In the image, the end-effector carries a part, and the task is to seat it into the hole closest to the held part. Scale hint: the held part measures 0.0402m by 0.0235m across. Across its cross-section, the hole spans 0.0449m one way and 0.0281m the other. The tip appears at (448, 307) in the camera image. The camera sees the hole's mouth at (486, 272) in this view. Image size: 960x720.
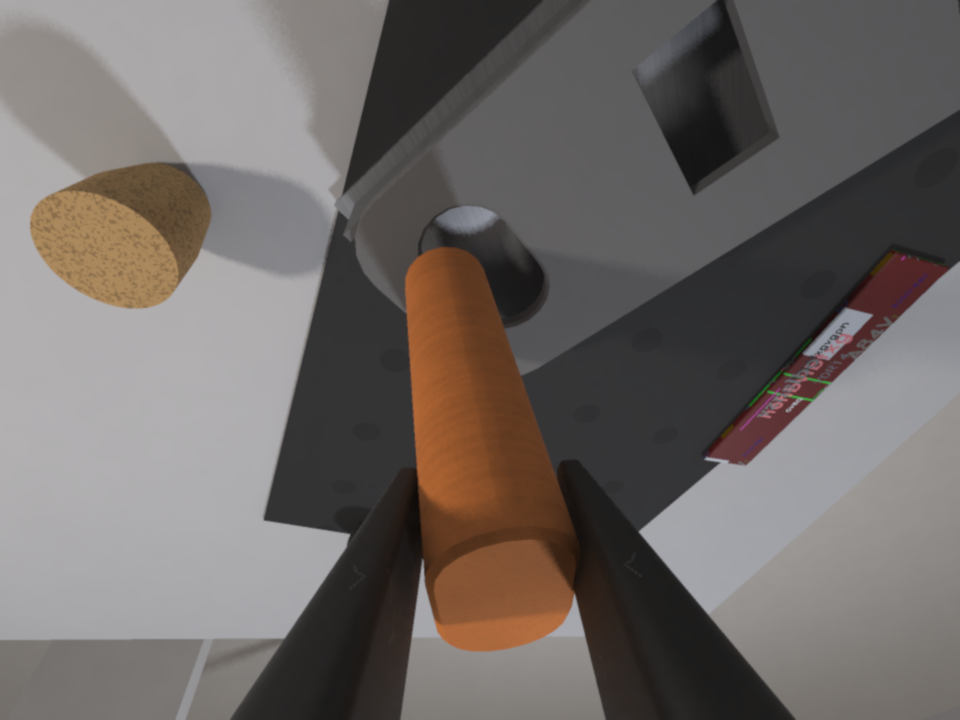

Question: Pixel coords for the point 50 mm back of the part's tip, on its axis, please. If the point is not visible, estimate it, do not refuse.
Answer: (471, 427)
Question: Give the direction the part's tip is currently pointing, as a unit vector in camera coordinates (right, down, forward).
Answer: [-0.15, -0.63, 0.76]
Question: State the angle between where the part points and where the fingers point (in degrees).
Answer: 24 degrees
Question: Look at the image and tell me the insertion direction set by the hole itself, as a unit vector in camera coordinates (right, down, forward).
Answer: [-0.06, -0.65, 0.76]
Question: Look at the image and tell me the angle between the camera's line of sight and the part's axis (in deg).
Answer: 32 degrees
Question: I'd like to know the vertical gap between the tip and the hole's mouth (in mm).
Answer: 8 mm
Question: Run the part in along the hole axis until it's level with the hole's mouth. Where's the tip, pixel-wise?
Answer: (447, 292)
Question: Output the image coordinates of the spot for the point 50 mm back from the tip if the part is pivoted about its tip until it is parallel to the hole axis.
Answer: (450, 432)
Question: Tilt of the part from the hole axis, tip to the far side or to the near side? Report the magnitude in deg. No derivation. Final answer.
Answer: Far side, 1 degree
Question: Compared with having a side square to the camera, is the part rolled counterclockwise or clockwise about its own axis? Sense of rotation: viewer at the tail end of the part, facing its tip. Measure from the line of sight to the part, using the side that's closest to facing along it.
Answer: Clockwise
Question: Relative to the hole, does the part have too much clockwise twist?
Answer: Yes.
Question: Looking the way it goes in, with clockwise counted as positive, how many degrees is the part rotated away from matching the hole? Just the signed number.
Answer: +36
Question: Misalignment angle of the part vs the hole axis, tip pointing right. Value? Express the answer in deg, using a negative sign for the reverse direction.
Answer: -6
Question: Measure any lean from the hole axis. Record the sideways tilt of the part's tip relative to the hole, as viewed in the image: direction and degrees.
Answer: Left, 6°
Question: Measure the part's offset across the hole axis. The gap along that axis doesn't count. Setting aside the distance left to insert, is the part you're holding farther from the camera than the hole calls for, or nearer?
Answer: Farther
